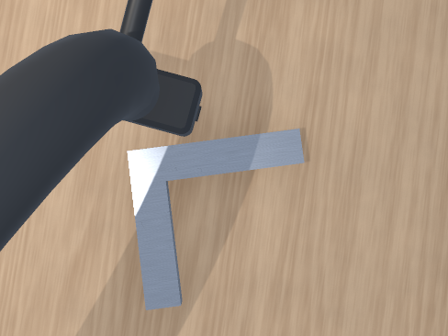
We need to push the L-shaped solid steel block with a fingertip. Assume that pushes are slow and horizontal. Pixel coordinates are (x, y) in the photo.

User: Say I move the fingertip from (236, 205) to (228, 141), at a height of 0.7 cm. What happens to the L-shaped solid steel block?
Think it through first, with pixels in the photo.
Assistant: In the photo, it goes mostly up.
The center of mass is at (191, 192).
The push's line passes right of the center of mass.
Pushing up, right of the center of mass, turns it counterclockwise.
Answer: It slides, and turns counterclockwise by about 20° (seen from above).
